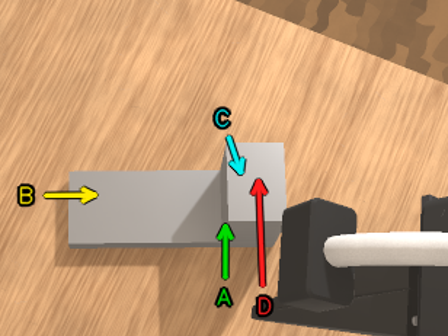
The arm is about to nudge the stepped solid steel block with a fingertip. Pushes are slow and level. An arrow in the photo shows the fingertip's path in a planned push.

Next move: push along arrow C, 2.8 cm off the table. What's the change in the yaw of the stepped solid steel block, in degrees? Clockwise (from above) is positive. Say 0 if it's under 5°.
16
